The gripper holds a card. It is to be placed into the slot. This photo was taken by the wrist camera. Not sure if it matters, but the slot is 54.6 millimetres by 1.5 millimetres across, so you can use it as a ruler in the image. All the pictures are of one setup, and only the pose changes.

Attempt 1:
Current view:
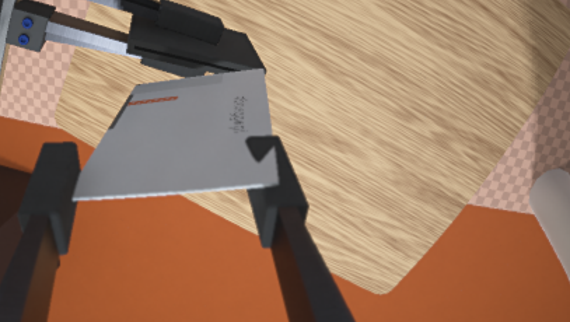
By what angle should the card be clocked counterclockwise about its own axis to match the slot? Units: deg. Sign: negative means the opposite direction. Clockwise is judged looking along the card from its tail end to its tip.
-25.9
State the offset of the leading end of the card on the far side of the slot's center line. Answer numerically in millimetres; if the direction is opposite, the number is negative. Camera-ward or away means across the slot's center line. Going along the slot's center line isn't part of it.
4.7
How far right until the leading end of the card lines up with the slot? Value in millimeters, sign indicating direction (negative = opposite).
1.2
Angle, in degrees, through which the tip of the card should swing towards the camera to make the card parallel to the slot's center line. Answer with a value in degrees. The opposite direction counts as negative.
7.7
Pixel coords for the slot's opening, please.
(198, 62)

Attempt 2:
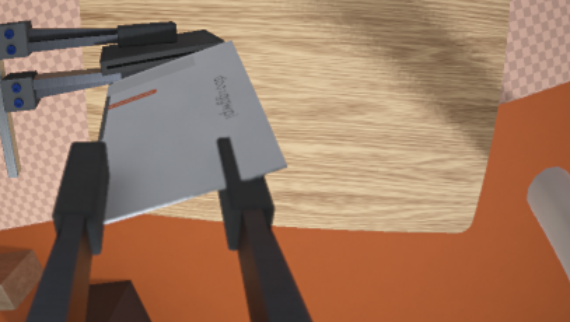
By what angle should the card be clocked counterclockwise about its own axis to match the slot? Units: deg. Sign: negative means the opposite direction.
-12.9
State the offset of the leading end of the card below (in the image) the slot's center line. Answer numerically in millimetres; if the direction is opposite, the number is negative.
-2.9
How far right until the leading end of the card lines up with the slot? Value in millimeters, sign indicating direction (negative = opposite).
0.6
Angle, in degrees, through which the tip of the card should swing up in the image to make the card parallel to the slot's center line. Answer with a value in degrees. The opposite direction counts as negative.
-12.3
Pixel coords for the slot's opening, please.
(163, 57)

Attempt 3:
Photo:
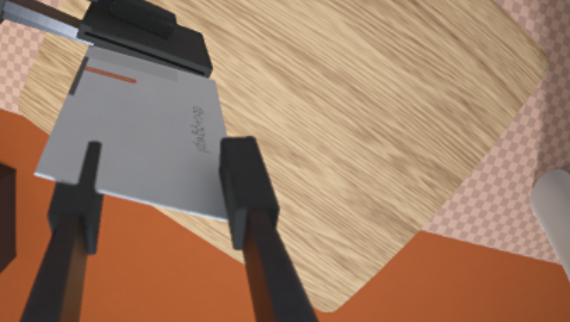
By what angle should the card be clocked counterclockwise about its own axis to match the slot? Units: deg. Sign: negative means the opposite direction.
-4.1
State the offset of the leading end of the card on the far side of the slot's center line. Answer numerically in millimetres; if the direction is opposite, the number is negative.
1.2
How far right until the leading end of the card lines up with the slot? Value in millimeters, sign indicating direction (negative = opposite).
-3.1
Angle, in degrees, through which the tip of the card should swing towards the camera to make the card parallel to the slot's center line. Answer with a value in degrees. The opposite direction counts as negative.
-0.5
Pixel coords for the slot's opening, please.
(145, 53)

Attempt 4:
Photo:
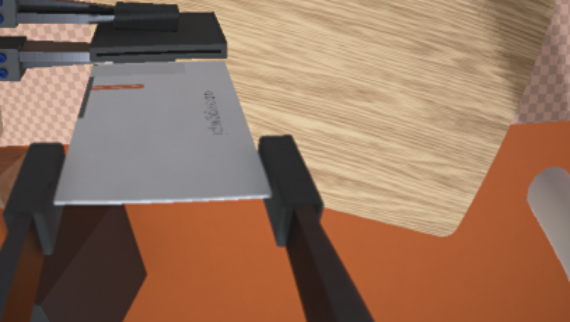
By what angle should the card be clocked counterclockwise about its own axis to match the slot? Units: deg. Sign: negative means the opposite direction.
0.0
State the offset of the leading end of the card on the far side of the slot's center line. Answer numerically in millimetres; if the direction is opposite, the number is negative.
0.0
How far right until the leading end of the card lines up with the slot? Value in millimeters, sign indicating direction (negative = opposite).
0.0
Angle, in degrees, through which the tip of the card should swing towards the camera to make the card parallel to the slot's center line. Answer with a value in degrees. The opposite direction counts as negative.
0.0
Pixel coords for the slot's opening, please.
(158, 52)

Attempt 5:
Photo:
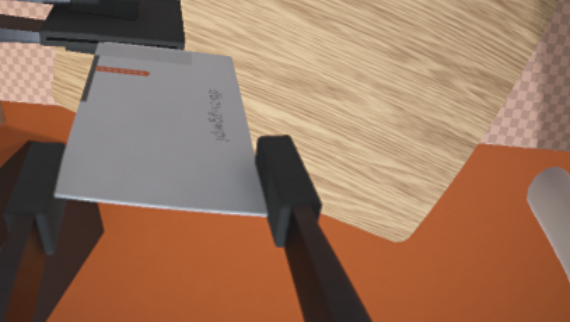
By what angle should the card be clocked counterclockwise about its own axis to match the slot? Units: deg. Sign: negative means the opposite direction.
1.1
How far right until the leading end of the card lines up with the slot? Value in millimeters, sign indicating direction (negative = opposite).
-22.2
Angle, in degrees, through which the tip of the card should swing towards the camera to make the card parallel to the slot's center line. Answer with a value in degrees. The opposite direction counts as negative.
0.1
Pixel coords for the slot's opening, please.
(111, 42)
